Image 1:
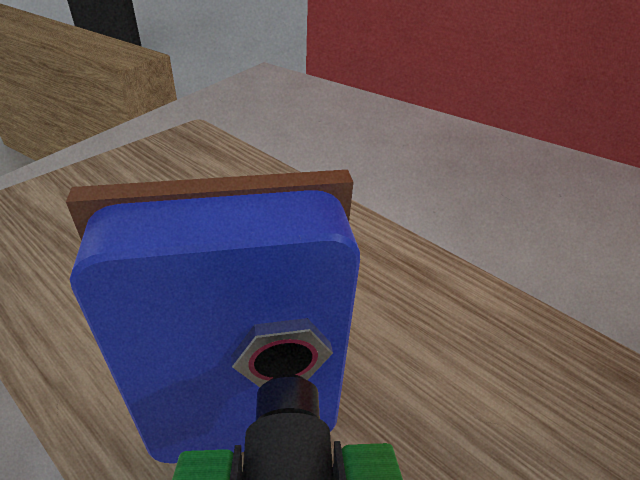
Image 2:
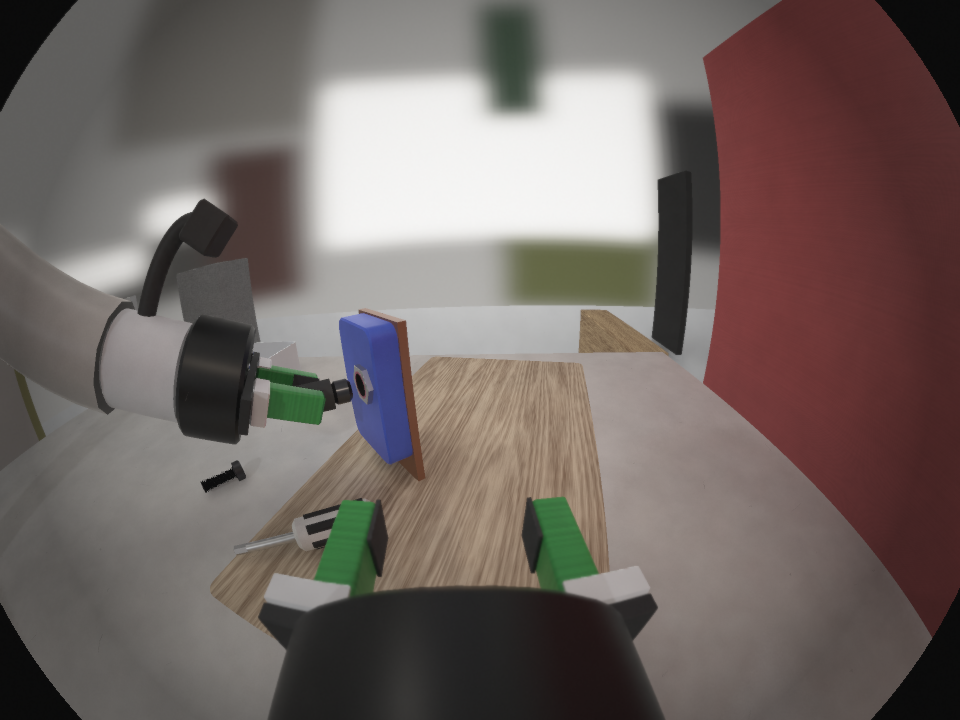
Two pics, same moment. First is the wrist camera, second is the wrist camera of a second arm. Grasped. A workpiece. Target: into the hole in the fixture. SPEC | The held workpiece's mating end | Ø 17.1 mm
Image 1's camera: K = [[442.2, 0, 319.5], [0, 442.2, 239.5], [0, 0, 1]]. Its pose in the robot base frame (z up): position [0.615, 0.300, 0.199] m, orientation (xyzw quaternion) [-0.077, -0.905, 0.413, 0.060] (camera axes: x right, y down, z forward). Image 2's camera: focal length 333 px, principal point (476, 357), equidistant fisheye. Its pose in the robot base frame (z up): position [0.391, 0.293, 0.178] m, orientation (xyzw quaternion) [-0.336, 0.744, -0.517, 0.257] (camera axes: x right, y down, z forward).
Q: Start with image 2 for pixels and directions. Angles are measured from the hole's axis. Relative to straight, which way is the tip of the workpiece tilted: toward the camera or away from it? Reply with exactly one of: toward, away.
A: toward
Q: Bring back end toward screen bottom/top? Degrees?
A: Toward screen bottom, 3.6°
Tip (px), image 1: (287, 386)
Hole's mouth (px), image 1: (283, 361)
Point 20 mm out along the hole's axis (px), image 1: (293, 426)
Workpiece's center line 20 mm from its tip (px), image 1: (288, 458)
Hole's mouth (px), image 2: (360, 385)
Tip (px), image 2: (350, 389)
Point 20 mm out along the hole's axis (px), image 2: (334, 392)
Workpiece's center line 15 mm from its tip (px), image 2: (330, 394)
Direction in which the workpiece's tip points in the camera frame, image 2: [0.84, -0.20, 0.50]
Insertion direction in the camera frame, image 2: [0.77, -0.24, 0.60]
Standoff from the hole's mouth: 7.7 mm
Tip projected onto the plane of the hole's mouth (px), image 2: (360, 386)
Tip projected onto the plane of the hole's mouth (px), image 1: (284, 363)
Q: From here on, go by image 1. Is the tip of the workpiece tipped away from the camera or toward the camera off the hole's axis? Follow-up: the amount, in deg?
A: Away, 1.3°
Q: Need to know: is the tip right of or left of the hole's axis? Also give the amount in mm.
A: Right, 0.1 mm
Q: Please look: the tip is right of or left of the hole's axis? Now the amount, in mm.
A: Right, 0.1 mm
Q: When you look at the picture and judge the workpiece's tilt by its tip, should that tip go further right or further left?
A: The tip should go further left.
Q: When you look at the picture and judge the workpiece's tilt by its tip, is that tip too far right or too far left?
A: The tip is too far right.
